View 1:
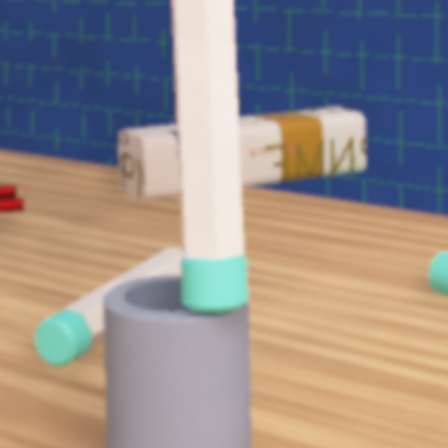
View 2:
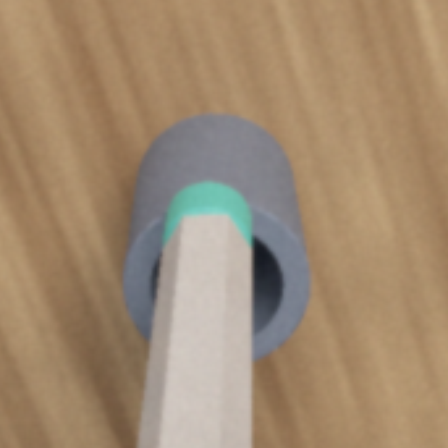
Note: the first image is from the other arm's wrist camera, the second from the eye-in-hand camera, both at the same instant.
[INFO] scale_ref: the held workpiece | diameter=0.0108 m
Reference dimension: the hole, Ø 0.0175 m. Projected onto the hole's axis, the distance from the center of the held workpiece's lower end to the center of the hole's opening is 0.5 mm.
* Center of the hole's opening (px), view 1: (175, 295)
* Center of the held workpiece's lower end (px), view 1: (215, 306)
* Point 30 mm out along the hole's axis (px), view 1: (171, 119)
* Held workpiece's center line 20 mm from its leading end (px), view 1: (209, 182)
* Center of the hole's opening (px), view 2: (216, 287)
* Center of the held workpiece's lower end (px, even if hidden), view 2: (209, 217)
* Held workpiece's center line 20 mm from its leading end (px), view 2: (203, 297)
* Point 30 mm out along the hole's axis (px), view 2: (219, 405)
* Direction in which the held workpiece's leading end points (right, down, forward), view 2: [0.04, -0.47, 0.88]
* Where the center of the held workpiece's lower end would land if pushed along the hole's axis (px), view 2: (209, 215)
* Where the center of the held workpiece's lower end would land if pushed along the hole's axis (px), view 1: (215, 309)
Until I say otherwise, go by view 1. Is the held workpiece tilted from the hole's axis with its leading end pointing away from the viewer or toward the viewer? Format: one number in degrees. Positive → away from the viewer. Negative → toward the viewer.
-5.0
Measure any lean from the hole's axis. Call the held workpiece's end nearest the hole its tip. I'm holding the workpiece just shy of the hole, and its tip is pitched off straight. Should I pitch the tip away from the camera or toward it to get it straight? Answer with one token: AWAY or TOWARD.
AWAY
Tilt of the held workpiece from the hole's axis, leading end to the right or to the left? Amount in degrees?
Right, 1.2 degrees
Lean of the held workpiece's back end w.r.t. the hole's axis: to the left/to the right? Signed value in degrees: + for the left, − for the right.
+1.2
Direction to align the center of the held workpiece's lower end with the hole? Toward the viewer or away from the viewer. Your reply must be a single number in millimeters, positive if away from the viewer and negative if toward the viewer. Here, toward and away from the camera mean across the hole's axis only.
+8
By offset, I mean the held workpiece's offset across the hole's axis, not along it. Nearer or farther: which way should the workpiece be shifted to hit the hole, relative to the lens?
Farther
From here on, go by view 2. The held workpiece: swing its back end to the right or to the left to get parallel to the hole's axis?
Right
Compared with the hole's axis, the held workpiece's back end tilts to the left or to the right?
Left
